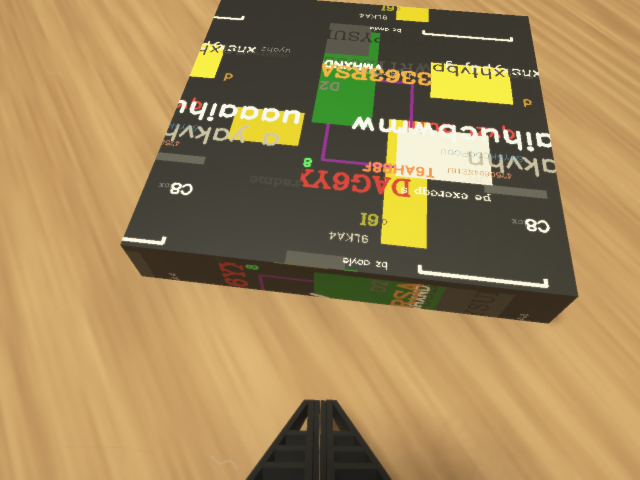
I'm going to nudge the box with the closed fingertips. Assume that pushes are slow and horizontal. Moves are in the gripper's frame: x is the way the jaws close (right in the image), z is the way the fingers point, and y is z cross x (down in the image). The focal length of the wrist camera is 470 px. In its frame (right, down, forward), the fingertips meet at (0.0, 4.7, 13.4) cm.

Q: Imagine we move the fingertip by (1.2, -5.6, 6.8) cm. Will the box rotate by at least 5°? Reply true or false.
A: false

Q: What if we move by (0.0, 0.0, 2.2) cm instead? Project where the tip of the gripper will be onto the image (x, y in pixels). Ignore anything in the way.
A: (320, 362)
